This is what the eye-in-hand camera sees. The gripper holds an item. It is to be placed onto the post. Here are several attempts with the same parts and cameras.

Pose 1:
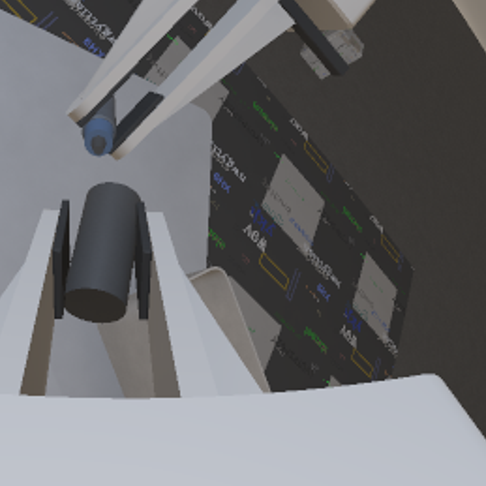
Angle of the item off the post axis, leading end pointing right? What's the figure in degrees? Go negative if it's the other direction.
8
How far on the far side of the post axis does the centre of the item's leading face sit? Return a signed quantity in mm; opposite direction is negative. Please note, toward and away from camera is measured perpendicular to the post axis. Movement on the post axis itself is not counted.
5.9
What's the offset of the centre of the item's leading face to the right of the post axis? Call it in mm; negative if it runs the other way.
4.9
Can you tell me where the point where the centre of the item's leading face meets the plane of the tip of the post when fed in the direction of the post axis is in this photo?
(113, 167)

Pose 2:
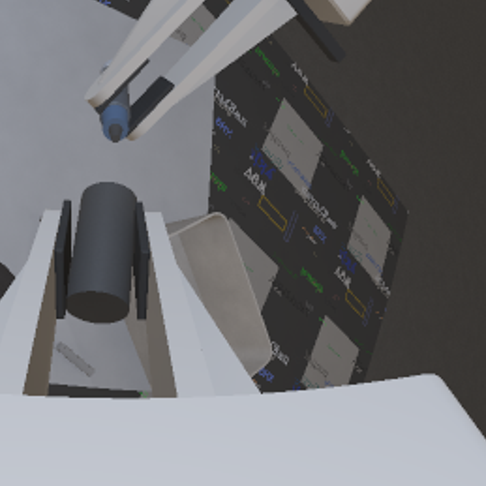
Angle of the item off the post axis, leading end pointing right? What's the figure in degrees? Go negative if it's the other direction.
5
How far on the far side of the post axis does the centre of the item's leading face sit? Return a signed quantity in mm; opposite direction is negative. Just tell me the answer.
-3.6
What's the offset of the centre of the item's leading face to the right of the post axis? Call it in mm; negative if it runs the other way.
-2.3
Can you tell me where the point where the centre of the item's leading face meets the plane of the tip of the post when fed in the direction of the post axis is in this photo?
(109, 129)

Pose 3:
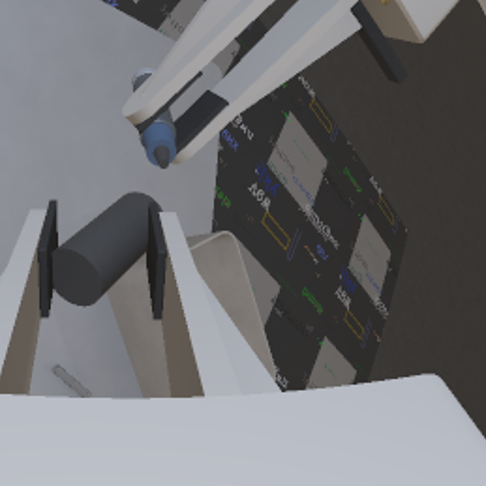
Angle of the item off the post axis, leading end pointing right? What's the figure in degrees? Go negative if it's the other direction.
29
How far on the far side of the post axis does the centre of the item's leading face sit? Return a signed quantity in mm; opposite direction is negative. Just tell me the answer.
6.9
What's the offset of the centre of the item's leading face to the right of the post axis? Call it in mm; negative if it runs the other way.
-9.2
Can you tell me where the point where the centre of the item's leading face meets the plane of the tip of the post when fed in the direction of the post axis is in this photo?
(137, 187)
